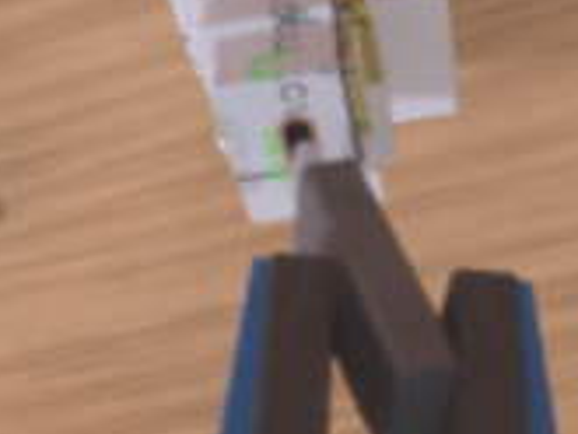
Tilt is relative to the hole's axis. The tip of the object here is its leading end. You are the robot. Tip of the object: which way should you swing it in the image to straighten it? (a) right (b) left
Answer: a
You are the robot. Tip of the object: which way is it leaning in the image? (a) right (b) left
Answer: b
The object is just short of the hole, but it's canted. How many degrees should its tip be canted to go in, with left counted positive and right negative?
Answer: -15.9°
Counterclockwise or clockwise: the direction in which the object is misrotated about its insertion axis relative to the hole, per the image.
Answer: clockwise
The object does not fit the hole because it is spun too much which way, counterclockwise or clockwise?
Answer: clockwise
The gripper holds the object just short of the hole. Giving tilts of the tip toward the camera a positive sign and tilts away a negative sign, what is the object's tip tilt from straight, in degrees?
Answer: -2.5°
